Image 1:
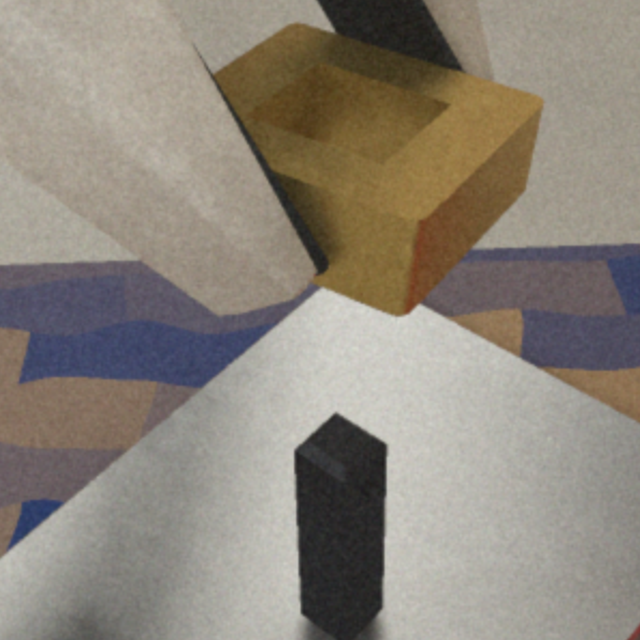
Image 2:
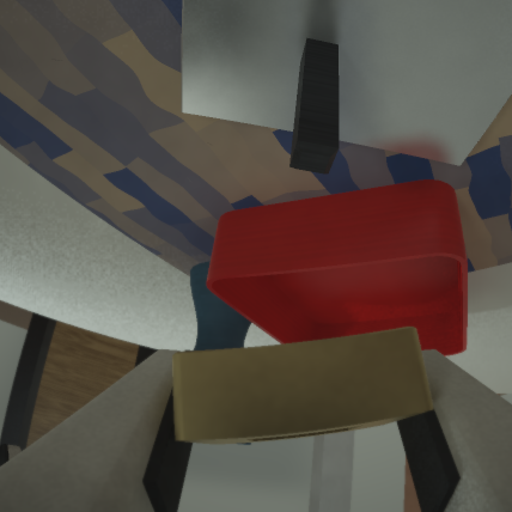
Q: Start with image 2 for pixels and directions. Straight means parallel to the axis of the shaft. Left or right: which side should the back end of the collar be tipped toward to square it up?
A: Left
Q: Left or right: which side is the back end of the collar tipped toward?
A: Right
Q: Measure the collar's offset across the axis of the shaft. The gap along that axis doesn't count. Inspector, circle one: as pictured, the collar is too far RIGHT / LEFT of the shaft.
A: Left
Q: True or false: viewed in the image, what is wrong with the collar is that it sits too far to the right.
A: False
